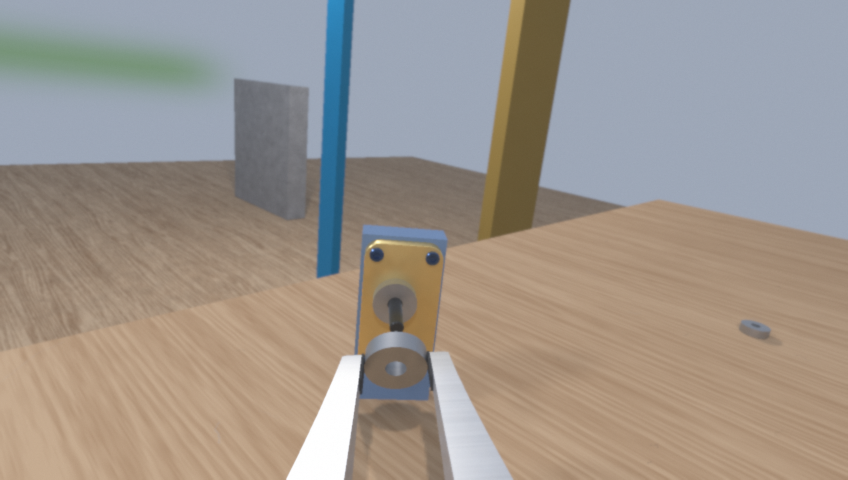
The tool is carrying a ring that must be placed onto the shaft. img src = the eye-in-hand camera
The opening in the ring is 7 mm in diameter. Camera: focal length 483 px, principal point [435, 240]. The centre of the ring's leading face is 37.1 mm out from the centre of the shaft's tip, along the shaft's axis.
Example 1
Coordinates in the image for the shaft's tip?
[396, 328]
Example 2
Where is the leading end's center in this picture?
[396, 352]
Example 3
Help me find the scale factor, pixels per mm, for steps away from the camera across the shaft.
2.2
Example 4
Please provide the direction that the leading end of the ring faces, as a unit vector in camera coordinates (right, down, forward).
[-0.05, -0.58, 0.82]
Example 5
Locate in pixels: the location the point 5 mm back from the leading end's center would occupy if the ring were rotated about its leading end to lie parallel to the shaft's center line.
[396, 360]
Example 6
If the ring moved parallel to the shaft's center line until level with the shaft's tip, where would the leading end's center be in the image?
[393, 305]
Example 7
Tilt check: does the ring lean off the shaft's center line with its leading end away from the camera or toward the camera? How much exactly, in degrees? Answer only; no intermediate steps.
Toward, 17.6 deg
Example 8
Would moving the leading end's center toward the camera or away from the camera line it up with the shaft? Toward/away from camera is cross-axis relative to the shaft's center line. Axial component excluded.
Away
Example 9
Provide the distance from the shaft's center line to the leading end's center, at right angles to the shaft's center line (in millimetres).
11 mm
